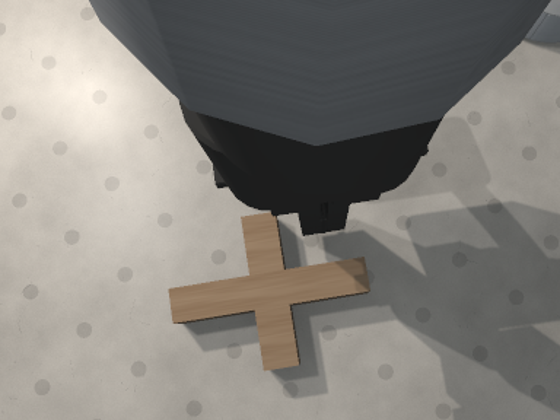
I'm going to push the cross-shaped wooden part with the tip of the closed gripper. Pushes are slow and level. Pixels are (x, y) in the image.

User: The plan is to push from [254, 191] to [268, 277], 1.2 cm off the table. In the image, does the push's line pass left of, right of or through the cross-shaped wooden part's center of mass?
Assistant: Through it

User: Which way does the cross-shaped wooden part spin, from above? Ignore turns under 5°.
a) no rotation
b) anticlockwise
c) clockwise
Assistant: a
